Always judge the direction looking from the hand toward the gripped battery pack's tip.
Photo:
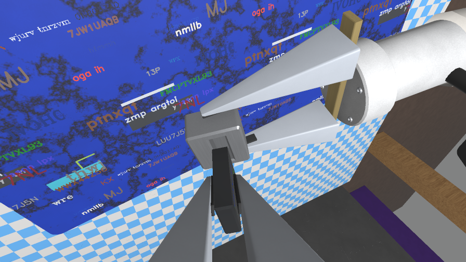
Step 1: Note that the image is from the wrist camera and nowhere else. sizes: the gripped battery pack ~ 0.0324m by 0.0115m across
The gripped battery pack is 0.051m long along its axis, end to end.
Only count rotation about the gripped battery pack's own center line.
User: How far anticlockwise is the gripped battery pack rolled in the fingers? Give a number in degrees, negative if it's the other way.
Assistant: +10
